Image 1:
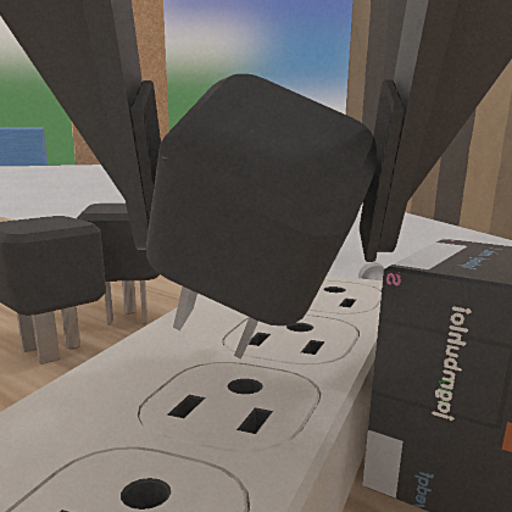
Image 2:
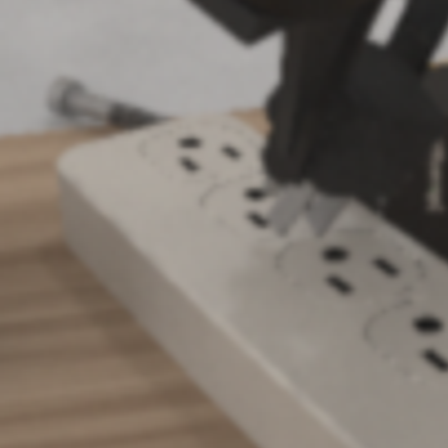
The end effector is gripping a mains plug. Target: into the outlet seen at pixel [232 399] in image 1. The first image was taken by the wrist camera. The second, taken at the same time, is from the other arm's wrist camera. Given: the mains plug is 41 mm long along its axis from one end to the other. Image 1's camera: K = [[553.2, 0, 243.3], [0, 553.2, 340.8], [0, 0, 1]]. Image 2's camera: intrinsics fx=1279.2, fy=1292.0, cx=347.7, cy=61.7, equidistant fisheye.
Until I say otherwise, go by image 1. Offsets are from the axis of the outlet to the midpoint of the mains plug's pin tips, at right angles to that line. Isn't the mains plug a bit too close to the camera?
No
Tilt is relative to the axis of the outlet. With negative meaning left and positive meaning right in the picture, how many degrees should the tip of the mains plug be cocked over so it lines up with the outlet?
13°
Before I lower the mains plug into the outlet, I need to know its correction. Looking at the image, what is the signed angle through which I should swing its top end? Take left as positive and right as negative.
13°
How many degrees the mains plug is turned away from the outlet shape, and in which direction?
5° counterclockwise
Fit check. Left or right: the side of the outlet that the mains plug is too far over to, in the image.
Left
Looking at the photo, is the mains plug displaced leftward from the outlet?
Yes
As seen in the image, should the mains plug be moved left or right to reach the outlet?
Right
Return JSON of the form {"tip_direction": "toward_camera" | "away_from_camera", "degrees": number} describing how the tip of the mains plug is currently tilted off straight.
{"tip_direction": "away_from_camera", "degrees": 32}
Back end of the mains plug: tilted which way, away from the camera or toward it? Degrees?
Toward the camera, 32°
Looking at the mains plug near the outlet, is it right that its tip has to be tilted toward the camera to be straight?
Yes
